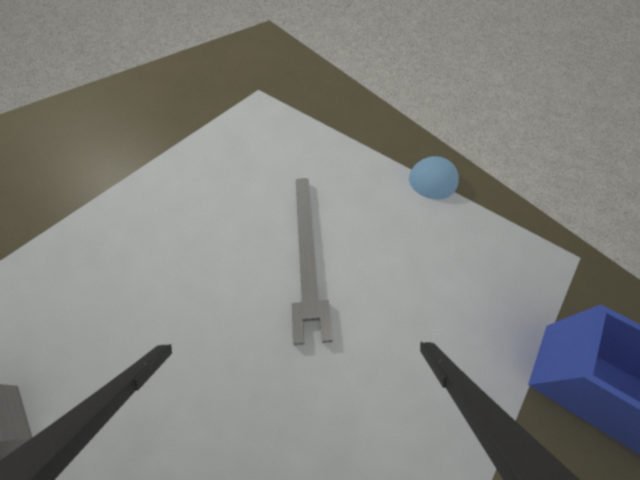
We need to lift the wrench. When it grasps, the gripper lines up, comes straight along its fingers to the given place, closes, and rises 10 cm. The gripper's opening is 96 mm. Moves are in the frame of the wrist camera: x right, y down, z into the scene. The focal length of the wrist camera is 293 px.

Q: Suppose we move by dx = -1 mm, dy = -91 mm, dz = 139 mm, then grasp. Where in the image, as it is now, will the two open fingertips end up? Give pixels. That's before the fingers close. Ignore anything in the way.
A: (252, 183) and (364, 182)

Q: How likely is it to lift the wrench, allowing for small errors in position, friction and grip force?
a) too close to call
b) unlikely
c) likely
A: b

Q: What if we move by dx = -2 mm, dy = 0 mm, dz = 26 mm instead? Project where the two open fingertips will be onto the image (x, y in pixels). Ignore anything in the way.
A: (195, 328) and (396, 326)

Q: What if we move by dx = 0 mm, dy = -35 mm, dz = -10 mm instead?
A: (157, 260) and (429, 258)

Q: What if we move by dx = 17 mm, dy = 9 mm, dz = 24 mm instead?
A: (233, 349) and (438, 347)

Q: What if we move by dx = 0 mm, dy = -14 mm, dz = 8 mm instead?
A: (182, 308) and (413, 305)

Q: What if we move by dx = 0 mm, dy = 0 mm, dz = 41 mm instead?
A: (211, 319) and (393, 318)

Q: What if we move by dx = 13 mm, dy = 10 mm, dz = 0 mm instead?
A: (205, 374) and (453, 372)

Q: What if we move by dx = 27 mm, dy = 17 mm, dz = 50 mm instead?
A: (265, 346) and (437, 344)

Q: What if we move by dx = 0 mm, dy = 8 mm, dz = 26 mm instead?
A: (199, 346) and (401, 344)
